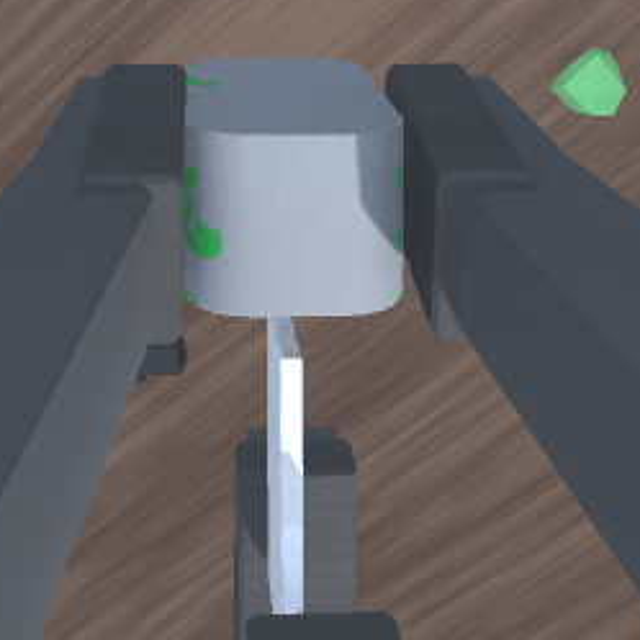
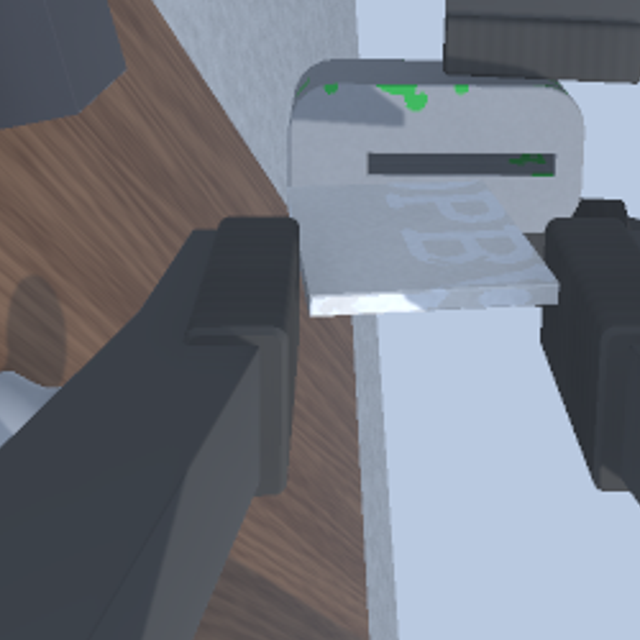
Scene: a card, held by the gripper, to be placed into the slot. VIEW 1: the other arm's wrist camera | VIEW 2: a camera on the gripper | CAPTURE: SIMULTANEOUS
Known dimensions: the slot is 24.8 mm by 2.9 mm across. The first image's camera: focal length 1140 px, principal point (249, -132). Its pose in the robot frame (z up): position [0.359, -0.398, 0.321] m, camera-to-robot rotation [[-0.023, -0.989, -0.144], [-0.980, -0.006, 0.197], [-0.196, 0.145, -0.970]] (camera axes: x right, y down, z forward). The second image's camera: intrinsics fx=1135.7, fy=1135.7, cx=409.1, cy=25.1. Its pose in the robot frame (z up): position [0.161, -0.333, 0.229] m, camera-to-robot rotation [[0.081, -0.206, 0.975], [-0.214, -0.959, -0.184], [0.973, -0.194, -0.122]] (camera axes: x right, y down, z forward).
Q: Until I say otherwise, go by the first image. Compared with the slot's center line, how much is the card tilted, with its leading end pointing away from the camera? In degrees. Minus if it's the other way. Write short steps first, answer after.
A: Leading end at (282, 323)
20 mm back along its center line: (283, 513)
If it were straight, that would be at (281, 503)
The difference has a component of 11.6 px nearer to the camera
At about 5.16 px/mm, that's 11.6 / 5.16 = 2.2 mm
Its tail end leans asin(2.2 / 20) = 6° that way, so its leading end points further from the camera
Answer: +6
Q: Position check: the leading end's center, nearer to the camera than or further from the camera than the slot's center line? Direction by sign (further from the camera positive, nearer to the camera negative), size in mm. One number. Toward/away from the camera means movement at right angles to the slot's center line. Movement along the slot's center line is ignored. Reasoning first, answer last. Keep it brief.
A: The first image: leading end at (282, 323), slot at (290, 253)
The second image: leading end at (386, 191), slot at (461, 164)
Let g be the gap along the axis, d the offset away from the first image's camera, and s the offset to the right in the first image
s ≈ -0.8 mm
In the first image it looks 7.3 mm out along the axis: 0.95 g - 0.32 d = 7.3
In the second image it looks -9.7 mm across the axis (right is positive): -0.96 d - 0.27 s = -9.7
Solving: g = 11.2 mm, d = 10.3 mm
Answer: +10.3
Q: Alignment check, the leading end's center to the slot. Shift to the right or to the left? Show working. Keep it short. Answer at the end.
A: Leading end at (282, 323), slot at (290, 253)
Gap along the axis ≈ 11.3 mm
Pushed straight in, it lands at (283, 221)
Its miss has a component of 7.4 px to the left
Scale that way ≈ 9.43 px/mm
Offset = 7.4 / 9.43 = 0.8 mm
Answer: Right
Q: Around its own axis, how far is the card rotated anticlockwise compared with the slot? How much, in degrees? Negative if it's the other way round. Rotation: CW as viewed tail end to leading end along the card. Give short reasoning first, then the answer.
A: Across its leading end, its midline runs from (273, 323) to (292, 323)
Matched to the slot, that would run from (273, 323) to (292, 323)
So it's rolled about 0°
Answer: 0
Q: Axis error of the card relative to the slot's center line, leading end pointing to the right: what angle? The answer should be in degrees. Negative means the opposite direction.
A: -1
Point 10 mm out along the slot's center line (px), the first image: (290, 351)
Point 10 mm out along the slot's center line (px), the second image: (469, 188)
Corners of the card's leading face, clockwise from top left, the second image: (286, 186), (482, 180), (482, 196), (286, 203)
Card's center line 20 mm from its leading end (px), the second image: (414, 253)
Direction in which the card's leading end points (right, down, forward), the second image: [-0.17, -0.18, 0.97]
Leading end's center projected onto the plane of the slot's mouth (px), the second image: (383, 164)
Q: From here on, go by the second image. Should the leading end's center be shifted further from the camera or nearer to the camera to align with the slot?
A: Further
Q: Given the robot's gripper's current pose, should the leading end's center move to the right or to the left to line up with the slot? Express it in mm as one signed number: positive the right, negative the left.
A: +10.0
